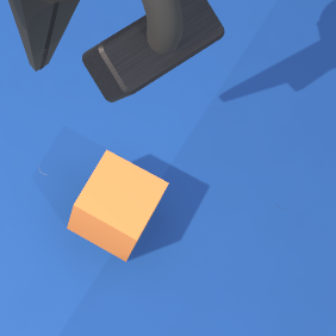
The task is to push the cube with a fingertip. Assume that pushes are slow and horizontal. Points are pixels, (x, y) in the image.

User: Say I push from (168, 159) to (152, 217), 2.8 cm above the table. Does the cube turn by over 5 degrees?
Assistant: Yes.
